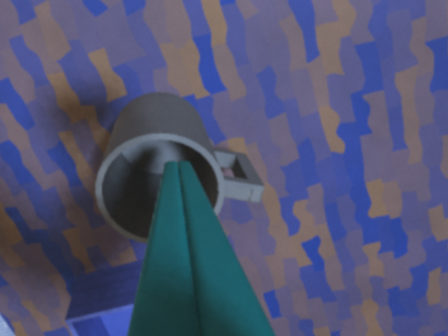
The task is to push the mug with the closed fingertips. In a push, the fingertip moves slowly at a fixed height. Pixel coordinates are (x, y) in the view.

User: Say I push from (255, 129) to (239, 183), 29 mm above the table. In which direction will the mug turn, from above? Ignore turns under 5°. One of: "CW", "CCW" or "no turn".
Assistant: CW
